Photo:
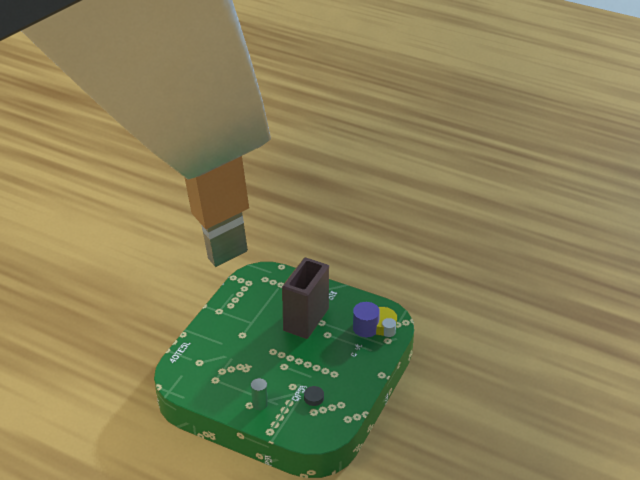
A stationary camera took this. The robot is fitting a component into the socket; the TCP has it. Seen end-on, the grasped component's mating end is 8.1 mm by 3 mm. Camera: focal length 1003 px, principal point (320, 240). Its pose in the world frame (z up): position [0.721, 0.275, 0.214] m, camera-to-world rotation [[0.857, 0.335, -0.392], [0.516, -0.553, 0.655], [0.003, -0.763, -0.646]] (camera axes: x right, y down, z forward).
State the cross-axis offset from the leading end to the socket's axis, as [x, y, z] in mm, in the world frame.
[9.5, 15.6, 0.0]

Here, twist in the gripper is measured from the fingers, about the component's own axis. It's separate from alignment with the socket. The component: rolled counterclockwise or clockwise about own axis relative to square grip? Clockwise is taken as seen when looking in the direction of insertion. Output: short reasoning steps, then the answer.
Across its leading end, its midline runs from (212, 263) to (243, 247)
Square in the fingers, that would run from (210, 259) to (245, 251)
So it's rolled about 20° counterclockwise
Final answer: Counterclockwise

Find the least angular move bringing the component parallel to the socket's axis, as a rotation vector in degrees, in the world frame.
[-6, 0, 0]

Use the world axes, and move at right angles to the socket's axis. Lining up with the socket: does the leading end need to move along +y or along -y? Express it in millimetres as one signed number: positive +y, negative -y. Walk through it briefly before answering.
Move right ≈ 16.7 mm, along [0.82, 0.57, 0.00]
Move farther from the camera ≈ 7.4 mm, along [-0.57, 0.82, 0.00]
y: 16.7 × 0.57 + 7.4 × 0.82 = 15.6 mm
Final answer: +15.6

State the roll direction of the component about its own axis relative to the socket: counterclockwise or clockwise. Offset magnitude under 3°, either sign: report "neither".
Clockwise

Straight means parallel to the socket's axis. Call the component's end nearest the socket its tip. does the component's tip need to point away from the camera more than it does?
no

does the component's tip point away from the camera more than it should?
yes

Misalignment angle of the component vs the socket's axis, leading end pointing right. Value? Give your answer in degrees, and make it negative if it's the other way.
+4

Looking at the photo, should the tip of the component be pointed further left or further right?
It should be pointed further left.

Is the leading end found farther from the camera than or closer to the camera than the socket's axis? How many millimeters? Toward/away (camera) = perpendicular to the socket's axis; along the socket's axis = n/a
7.4 mm closer

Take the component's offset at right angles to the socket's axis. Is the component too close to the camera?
Yes.

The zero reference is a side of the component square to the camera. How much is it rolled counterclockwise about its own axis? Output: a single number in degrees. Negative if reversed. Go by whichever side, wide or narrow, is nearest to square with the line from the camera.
+23

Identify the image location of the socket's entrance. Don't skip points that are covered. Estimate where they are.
(305, 274)

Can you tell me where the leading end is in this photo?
(228, 255)

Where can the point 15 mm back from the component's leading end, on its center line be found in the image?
(219, 203)

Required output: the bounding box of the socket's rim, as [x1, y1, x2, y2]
[288, 260, 323, 290]

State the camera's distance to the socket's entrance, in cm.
22.7 cm

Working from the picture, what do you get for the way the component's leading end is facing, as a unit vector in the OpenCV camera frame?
[0.05, 0.71, 0.71]

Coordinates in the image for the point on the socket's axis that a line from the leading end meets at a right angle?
(305, 229)

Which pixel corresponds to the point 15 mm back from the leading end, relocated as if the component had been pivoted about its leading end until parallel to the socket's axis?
(223, 199)

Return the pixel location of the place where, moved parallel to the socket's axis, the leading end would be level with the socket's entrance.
(231, 300)
